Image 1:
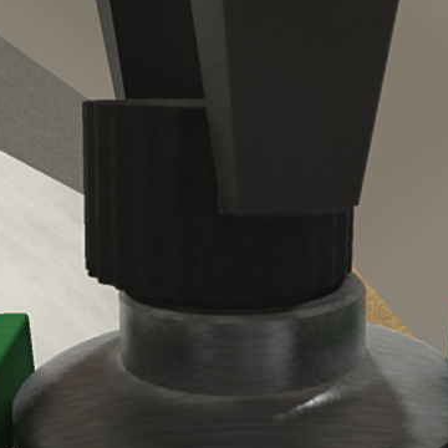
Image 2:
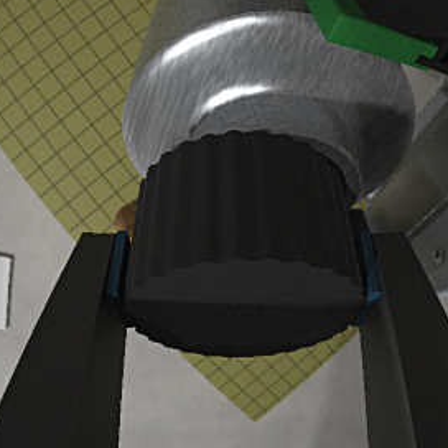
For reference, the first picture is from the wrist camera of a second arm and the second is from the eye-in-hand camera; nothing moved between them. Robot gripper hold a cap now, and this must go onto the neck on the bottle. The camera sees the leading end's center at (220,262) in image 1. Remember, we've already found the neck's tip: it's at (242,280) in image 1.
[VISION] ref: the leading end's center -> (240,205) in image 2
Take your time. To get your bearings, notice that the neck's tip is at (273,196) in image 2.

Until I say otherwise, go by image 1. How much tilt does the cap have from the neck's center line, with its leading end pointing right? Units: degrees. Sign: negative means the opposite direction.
-2
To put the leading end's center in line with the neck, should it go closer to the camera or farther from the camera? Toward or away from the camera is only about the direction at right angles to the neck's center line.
closer
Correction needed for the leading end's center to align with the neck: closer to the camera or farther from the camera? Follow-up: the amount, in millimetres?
closer, 7 mm
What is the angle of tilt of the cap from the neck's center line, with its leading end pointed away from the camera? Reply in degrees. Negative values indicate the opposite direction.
+1
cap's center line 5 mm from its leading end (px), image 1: (220,235)
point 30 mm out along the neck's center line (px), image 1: (238,103)
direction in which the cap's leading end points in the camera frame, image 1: [-0.01, 0.99, 0.14]
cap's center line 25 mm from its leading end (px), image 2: (244,304)
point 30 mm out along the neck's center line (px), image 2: (280,317)
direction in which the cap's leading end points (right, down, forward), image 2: [-0.03, -0.72, 0.69]
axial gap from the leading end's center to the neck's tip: 2 mm
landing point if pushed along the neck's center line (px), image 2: (240,199)
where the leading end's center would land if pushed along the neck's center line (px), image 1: (220,272)
